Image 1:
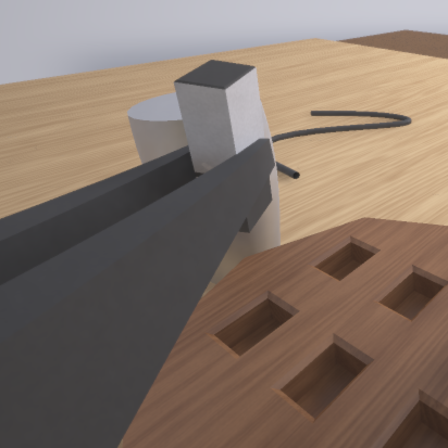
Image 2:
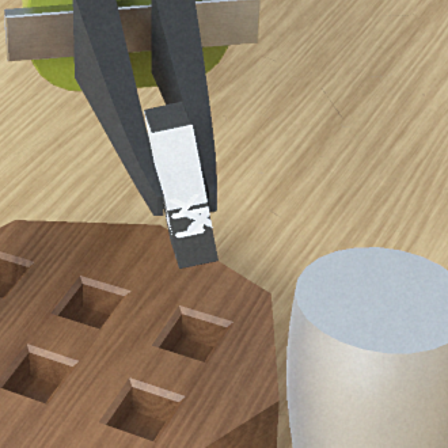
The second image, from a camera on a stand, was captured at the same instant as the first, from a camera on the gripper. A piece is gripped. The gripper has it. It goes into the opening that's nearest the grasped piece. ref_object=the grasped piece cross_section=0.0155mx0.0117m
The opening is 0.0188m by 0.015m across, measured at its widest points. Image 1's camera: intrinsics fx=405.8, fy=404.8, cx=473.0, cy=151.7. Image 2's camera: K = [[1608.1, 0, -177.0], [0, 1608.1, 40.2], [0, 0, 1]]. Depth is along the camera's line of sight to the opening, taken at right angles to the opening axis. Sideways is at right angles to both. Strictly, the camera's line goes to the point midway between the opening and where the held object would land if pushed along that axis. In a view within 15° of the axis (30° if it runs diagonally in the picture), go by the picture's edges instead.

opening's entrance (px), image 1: [253, 321]
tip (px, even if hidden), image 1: [242, 214]
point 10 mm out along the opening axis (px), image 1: [246, 298]
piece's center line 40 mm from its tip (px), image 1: [221, 96]
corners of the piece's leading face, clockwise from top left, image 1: [236, 197], [270, 201], [248, 232], [210, 228]
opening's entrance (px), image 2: [192, 333]
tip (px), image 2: [194, 252]
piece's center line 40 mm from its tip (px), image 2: [171, 136]
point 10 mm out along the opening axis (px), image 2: [193, 308]
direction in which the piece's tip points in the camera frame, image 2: [0.25, 0.90, 0.36]
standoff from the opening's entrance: 37.3 mm
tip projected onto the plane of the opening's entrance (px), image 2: [192, 348]
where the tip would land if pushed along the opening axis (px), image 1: [267, 304]

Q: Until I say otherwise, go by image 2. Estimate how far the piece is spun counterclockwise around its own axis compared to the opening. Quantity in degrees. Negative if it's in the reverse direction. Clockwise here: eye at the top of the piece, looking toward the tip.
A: 32

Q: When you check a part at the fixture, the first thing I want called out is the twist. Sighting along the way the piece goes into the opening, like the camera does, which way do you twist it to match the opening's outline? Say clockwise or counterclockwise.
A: clockwise

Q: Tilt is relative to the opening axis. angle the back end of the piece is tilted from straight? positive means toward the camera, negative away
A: -5°

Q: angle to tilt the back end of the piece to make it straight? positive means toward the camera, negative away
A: +5°

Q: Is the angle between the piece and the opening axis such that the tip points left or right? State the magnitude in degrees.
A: right, 10°

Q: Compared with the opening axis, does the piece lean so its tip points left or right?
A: right

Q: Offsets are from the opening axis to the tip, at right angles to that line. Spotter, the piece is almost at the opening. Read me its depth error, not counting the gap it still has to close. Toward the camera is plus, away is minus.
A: +7.4 mm

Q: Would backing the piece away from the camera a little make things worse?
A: No
